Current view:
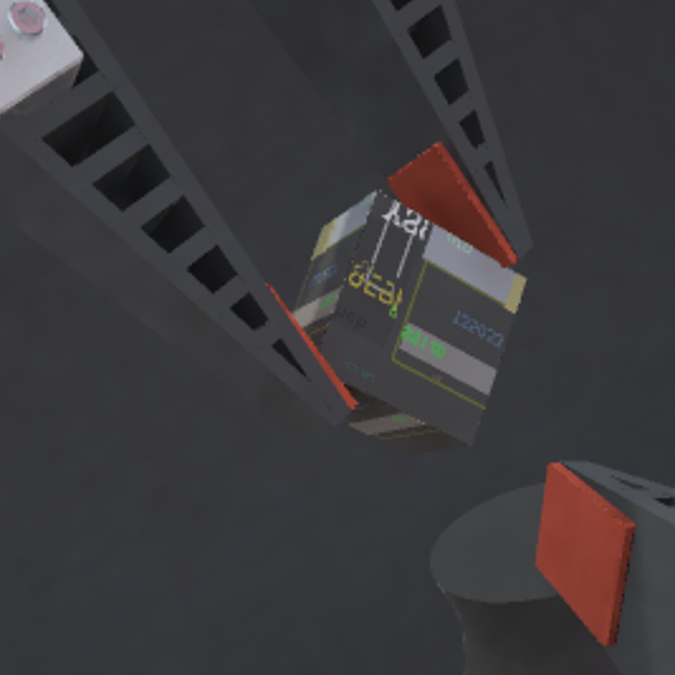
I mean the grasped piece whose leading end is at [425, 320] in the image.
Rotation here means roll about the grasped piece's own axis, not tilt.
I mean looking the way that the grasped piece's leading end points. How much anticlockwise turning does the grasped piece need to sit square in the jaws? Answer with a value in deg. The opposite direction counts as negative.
+28.2
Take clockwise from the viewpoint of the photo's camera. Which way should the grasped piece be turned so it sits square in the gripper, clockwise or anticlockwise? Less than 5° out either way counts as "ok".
Clockwise
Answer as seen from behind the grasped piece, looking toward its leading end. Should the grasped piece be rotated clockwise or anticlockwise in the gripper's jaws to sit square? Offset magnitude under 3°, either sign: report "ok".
Anticlockwise
